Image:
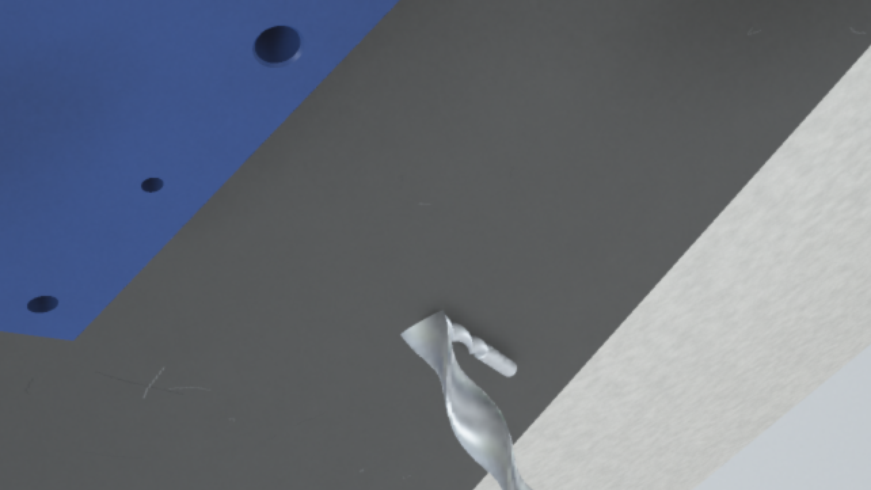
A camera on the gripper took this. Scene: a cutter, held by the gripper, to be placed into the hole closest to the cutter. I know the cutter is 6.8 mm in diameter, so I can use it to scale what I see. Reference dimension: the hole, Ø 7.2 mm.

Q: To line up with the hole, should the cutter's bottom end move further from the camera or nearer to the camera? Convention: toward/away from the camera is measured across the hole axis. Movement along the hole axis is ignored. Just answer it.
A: further
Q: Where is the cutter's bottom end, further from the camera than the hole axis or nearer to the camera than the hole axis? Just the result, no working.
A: nearer
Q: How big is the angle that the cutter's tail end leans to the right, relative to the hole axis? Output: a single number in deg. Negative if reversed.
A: +2
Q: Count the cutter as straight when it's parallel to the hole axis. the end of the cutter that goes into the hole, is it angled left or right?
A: left
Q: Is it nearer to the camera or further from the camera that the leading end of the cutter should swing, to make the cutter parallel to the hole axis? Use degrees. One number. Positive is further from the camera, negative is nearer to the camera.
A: +19
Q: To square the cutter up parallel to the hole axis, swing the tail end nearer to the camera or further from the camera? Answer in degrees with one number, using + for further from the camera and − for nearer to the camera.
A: -19
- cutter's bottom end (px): (421, 322)
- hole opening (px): (279, 47)
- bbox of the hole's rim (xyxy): [255, 28, 301, 65]
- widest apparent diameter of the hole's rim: 47 px
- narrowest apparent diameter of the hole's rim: 36 px
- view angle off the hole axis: 44°
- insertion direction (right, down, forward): [-0.47, -0.80, 0.36]
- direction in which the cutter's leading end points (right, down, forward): [-0.49, -0.87, 0.04]
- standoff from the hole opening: 0.0552 m
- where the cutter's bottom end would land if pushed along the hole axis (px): (278, 43)
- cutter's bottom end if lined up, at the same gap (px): (421, 325)
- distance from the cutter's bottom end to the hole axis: 0.0007 m
